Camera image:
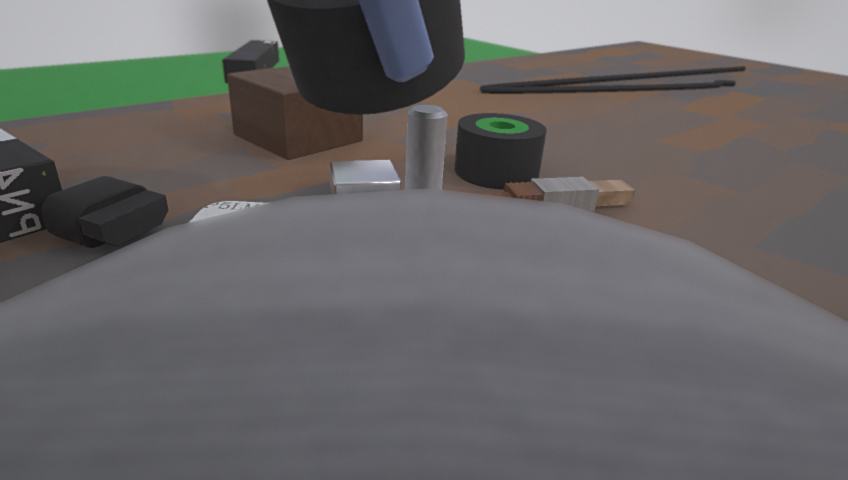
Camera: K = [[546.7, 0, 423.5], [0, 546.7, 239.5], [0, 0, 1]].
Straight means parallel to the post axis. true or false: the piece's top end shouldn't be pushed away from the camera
false
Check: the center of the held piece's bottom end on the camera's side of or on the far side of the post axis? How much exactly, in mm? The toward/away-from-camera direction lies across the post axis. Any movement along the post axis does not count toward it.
9 mm to the camera's side
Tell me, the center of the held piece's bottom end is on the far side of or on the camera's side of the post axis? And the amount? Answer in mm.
9 mm to the camera's side
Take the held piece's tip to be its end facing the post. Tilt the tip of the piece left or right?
Left
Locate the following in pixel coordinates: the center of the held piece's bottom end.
(380, 67)
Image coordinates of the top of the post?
(427, 108)
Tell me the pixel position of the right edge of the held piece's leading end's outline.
(465, 56)
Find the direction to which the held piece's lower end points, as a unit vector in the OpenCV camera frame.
[0.14, 0.68, 0.72]
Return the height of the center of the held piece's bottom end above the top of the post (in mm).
11
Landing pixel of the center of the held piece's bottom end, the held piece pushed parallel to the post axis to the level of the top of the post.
(379, 117)
